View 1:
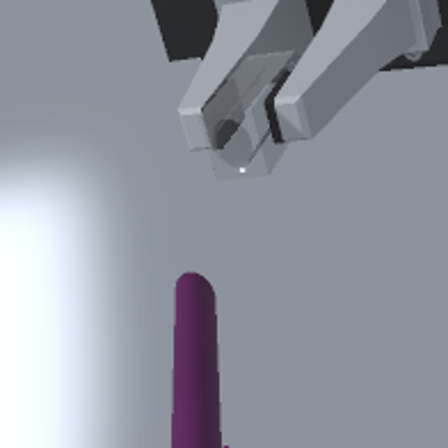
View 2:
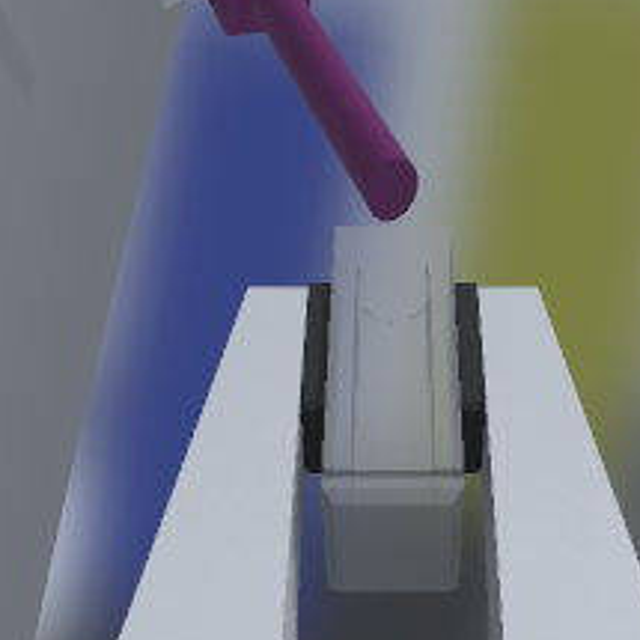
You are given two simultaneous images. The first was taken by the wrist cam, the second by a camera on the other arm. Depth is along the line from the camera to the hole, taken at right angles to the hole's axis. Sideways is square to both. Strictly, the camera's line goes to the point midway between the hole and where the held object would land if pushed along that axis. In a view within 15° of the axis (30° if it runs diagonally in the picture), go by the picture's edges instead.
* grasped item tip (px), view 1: (195, 295)
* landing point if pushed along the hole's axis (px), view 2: (393, 375)

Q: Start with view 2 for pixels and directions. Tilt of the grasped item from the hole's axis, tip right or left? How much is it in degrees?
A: 21° right
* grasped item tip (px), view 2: (393, 190)
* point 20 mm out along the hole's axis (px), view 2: (392, 158)

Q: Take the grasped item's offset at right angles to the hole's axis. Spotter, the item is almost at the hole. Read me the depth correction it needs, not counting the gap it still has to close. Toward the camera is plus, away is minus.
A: +14 mm

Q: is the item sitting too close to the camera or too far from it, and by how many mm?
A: too far from the camera, 14 mm

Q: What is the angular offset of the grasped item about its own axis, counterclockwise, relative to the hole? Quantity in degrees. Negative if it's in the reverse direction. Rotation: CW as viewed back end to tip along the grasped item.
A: 5

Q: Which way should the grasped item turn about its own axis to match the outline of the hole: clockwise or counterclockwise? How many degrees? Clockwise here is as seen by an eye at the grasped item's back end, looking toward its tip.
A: 5° clockwise
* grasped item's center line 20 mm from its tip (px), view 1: (196, 360)
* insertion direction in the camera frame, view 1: [0.36, -0.55, 0.76]
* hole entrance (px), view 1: (233, 146)
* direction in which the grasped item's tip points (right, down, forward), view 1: [0.01, -0.50, 0.87]
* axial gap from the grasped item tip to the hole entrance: 31 mm
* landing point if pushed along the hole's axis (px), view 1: (250, 207)
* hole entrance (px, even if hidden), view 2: (392, 281)
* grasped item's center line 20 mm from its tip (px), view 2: (339, 104)
